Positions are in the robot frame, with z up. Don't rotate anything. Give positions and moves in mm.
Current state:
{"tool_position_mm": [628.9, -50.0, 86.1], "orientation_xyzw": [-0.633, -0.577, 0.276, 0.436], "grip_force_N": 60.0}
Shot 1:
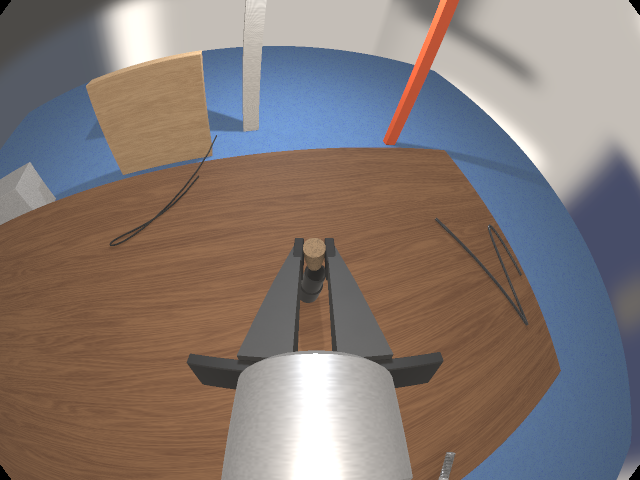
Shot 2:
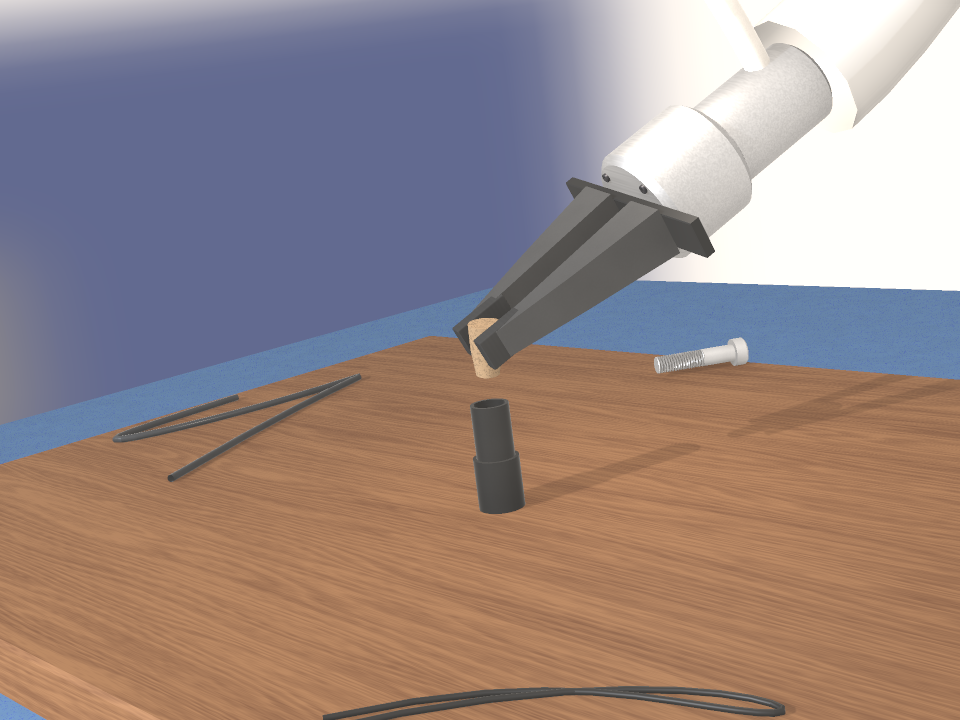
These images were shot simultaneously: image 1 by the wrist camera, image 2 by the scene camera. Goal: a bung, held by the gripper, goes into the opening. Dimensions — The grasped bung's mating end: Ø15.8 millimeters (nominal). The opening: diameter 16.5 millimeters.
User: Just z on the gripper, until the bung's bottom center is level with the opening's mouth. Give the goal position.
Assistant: [628.9, -50.0, 69.9]
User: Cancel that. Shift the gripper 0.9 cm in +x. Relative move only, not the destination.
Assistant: [9.0, 0.0, 0.0]
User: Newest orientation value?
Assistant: [-0.633, -0.577, 0.276, 0.436]
